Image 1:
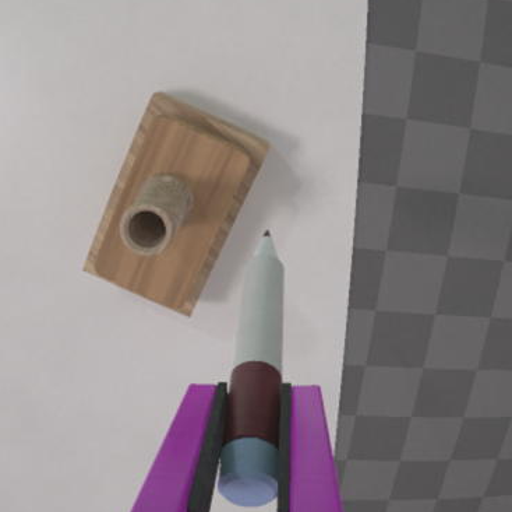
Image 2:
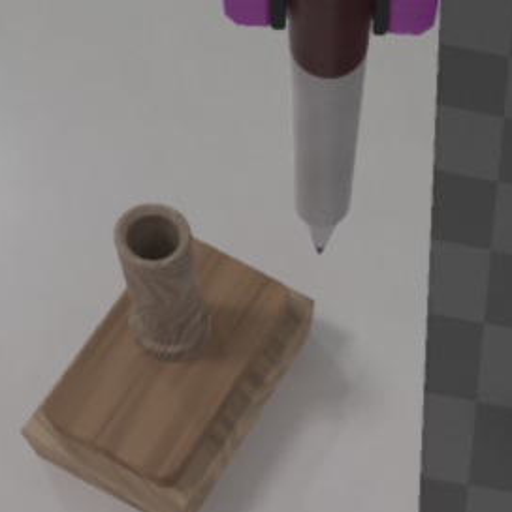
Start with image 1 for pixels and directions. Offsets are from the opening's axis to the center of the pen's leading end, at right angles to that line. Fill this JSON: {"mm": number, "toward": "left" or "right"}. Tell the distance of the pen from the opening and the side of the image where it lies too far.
{"mm": 35, "toward": "right"}
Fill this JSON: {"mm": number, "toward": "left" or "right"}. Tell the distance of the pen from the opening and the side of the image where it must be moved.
{"mm": 35, "toward": "left"}
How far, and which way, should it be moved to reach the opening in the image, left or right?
35 mm left
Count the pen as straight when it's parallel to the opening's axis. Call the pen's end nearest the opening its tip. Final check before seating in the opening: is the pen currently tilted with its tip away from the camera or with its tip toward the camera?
It is tilted with its tip 13° toward the camera.
